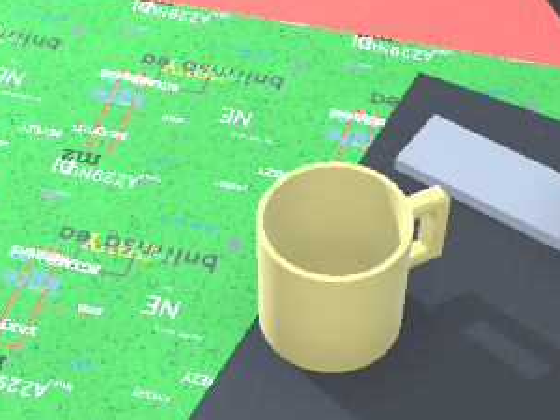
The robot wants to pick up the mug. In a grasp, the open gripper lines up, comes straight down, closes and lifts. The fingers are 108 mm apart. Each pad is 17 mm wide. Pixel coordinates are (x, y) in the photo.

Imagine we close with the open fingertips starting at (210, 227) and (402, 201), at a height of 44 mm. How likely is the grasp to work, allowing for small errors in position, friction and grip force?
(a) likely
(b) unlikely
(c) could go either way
b
